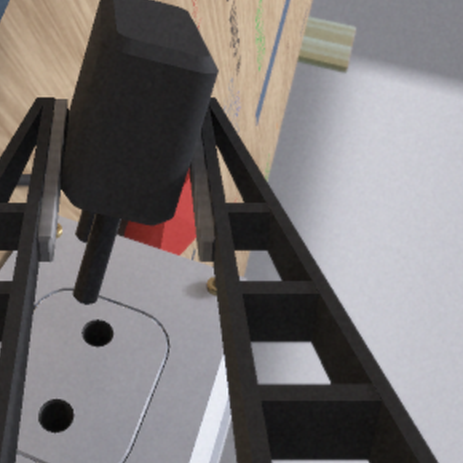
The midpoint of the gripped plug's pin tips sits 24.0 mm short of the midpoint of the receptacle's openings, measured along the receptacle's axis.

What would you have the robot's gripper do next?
Tilt the gripped plug's rear end 12° to the left and 14° toward the viewer, pivoting on its tip. Turn it 21° clockwise, as seen from its rear end. Shift the gripped plug 2.5 mm toward the viewer. Then push it straight in.
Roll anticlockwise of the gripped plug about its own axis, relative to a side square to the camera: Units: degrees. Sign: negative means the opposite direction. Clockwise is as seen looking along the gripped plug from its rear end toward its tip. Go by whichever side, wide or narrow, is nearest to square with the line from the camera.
8
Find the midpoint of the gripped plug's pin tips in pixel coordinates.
(84, 266)
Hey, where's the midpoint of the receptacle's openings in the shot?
(78, 371)
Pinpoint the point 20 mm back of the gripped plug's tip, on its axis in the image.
(114, 165)
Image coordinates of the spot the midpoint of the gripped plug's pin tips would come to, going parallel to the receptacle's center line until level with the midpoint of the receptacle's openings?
(80, 360)
